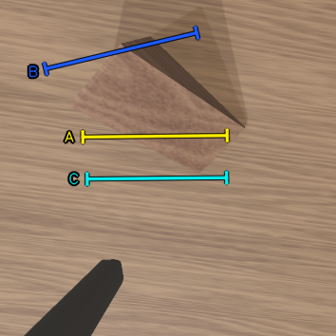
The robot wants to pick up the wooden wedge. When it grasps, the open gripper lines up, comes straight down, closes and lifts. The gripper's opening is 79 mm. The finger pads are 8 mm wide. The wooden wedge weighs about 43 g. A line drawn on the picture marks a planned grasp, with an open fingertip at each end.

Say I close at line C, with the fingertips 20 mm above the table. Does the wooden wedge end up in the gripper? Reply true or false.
false
